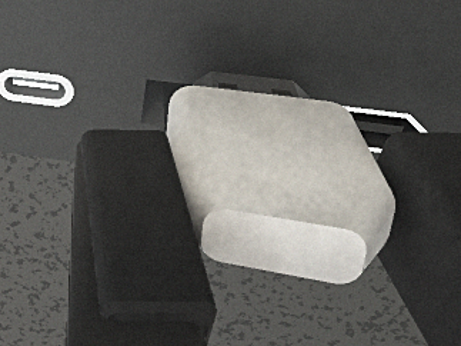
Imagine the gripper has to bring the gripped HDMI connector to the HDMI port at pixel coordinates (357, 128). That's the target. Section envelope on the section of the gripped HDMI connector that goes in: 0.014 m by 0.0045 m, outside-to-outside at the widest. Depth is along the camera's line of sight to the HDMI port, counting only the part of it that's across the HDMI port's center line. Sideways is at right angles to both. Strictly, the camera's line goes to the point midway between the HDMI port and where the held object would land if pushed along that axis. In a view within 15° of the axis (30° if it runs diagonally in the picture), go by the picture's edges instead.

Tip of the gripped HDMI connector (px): [249, 91]
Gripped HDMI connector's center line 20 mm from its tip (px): [266, 177]
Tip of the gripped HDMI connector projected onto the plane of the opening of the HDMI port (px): [248, 87]
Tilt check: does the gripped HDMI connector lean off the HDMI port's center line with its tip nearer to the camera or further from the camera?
Further
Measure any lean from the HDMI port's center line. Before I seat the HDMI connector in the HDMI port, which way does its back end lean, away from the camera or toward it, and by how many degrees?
Toward the camera, by 10 degrees.
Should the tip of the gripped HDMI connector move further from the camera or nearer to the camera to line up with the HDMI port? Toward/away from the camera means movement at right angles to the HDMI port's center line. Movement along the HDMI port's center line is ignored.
Further
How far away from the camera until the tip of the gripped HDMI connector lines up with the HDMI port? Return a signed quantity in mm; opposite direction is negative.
10.7
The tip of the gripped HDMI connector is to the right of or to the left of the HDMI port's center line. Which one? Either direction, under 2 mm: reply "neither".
Left
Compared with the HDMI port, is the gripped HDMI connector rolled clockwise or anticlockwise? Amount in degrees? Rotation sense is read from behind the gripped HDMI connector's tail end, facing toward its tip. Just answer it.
3 degrees anticlockwise
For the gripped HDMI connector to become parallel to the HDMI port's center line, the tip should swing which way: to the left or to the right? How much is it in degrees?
0 degrees
